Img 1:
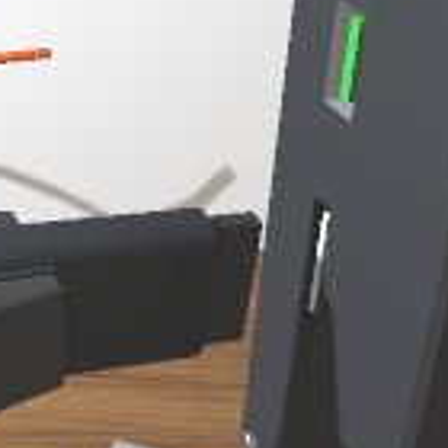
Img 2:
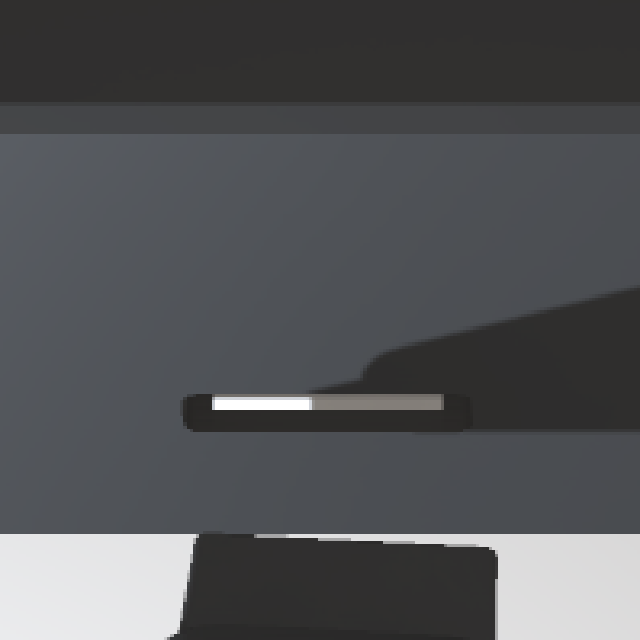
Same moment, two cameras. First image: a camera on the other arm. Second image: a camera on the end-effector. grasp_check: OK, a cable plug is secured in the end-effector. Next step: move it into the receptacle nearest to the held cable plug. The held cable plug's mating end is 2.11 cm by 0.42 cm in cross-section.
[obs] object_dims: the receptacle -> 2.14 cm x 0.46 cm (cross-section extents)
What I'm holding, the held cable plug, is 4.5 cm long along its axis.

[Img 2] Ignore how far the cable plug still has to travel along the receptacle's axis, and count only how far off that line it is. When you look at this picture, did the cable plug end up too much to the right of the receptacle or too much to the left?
right

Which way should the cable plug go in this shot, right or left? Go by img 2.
It should go left.

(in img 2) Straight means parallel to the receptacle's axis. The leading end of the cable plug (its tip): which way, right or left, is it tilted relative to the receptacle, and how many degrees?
Right, 3.1°

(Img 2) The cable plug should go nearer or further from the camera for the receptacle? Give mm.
Nearer, 2 mm.

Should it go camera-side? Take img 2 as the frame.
Yes.
